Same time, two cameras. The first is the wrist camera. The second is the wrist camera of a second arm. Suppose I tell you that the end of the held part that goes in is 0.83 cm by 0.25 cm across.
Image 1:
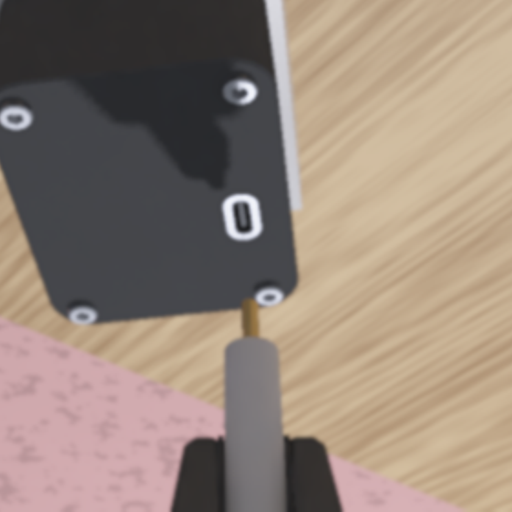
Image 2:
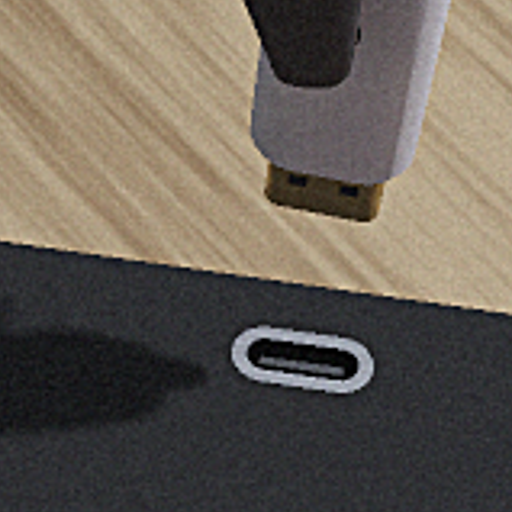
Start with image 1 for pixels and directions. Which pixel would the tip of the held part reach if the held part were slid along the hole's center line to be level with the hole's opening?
[241, 214]
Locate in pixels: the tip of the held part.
[250, 314]
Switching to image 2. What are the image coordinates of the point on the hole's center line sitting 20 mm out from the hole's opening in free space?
[335, 186]
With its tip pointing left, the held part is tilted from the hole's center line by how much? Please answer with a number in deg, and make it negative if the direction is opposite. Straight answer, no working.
0
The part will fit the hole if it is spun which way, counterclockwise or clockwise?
counterclockwise
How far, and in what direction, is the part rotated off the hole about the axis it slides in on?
4 degrees clockwise
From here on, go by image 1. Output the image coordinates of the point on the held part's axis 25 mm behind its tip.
[255, 485]
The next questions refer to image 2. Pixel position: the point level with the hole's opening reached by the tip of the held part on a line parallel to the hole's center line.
[293, 359]
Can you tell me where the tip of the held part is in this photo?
[321, 202]
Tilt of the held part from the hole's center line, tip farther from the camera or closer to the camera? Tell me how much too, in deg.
farther, 3°
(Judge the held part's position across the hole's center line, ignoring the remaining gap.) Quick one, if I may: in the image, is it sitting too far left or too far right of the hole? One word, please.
left
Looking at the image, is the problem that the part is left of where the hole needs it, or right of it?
It's left of it.
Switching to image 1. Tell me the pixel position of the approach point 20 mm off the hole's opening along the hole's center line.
[252, 327]
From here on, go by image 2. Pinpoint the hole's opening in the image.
[302, 359]
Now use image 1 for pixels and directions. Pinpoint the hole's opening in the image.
[242, 217]
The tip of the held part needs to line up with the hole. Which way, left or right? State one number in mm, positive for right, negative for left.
0.1
